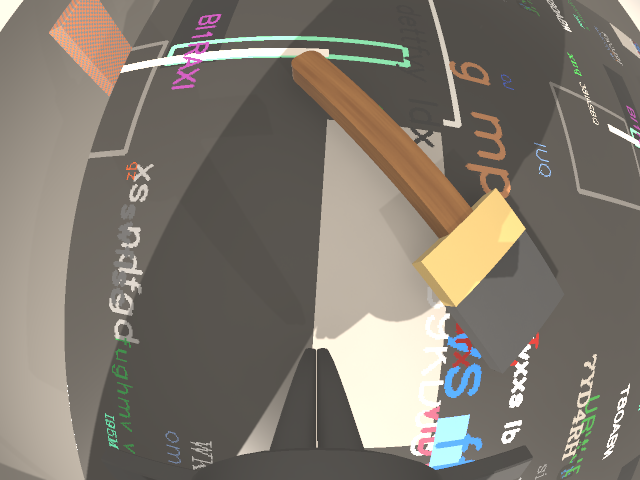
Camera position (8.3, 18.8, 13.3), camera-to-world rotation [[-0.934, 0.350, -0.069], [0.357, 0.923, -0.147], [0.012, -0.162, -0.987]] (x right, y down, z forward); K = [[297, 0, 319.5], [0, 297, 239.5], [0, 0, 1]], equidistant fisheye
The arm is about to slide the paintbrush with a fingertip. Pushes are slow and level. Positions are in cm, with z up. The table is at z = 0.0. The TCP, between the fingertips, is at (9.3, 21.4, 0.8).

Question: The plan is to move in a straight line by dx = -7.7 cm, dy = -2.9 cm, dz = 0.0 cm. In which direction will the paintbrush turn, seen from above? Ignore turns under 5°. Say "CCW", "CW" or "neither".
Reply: neither

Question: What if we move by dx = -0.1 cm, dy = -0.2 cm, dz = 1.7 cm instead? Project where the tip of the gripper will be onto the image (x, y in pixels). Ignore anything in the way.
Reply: (316, 356)
